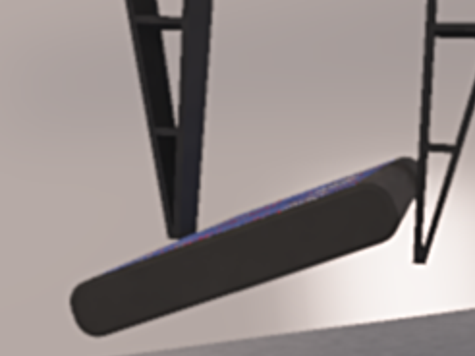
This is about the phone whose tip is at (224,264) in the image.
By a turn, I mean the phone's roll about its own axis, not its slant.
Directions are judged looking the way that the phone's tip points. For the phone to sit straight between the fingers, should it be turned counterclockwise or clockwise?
Counterclockwise
